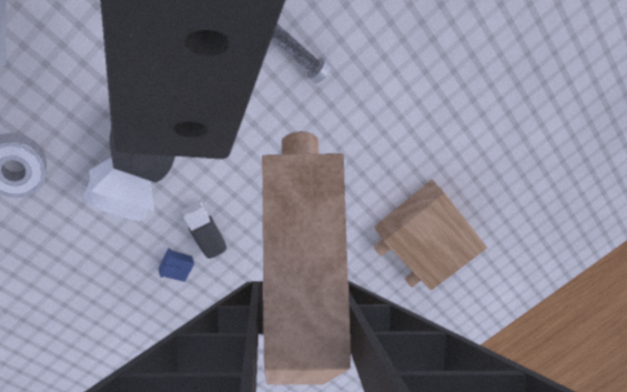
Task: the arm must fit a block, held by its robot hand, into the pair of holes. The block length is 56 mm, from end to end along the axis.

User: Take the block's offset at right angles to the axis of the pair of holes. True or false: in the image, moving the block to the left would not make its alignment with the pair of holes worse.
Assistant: True
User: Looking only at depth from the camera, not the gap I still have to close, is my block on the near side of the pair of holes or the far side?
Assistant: It's on the far side.
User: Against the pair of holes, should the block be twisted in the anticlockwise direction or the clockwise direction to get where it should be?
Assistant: clockwise
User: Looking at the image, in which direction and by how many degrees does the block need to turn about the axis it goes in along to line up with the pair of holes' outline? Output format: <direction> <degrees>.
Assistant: clockwise 12
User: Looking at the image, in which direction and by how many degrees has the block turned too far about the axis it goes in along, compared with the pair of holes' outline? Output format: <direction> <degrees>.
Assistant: counterclockwise 12
